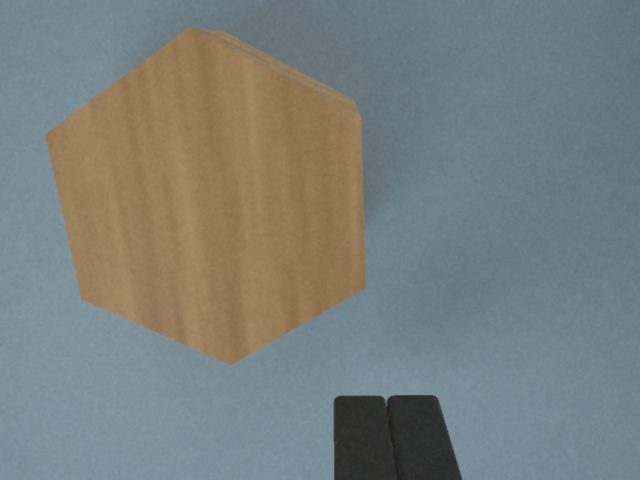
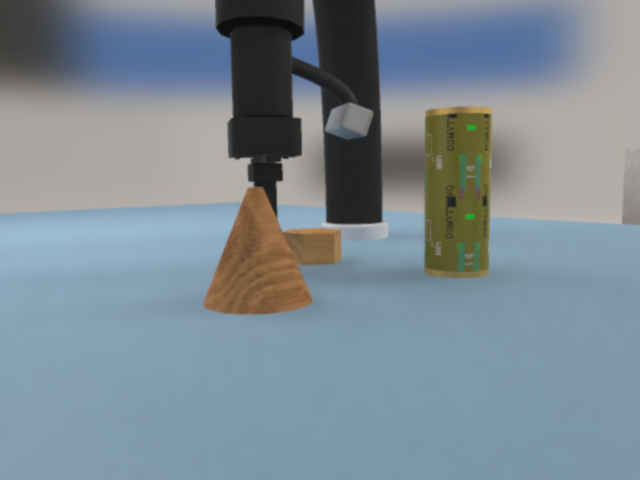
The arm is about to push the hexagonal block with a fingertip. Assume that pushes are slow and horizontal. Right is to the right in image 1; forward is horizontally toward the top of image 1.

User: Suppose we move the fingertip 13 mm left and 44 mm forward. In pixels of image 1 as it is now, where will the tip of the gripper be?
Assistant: [323, 224]

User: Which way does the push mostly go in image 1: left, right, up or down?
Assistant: up

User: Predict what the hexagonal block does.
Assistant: It slides, and turns counterclockwise by about 25° (seen from above).
